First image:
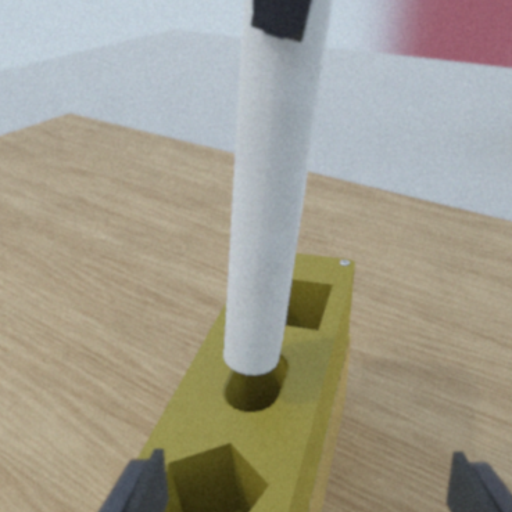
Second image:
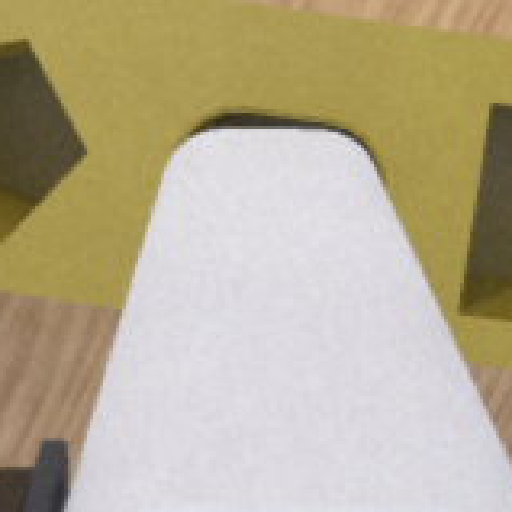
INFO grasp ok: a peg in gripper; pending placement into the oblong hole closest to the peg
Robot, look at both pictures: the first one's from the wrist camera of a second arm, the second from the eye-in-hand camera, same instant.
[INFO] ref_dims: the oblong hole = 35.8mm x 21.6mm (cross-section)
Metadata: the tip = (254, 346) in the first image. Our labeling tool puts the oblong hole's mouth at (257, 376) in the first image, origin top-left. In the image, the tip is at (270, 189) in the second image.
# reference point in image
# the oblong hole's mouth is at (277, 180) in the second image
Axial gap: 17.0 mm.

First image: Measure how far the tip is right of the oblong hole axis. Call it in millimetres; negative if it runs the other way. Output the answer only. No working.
0

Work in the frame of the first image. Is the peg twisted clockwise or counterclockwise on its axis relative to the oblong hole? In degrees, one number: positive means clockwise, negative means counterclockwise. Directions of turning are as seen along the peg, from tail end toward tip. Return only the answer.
-7

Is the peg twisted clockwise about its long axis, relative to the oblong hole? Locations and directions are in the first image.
No

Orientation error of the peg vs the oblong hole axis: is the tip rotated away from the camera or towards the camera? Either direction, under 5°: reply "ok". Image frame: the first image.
ok

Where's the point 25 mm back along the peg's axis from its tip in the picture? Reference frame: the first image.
(260, 291)

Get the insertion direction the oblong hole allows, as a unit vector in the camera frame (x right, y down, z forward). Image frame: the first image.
[0.02, 0.75, 0.66]

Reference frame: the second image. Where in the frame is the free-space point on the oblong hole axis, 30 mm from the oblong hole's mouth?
(268, 200)

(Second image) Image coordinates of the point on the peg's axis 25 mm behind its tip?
(273, 232)

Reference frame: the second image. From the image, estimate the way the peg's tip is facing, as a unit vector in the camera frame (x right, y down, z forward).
[0.00, -0.21, 0.98]

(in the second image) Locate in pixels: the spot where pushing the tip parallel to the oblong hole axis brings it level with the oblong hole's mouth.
(275, 179)

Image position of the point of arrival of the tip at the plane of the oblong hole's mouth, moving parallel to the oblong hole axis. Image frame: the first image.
(256, 377)

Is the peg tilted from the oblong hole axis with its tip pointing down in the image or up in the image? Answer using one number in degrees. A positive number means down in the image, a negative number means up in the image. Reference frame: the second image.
-8
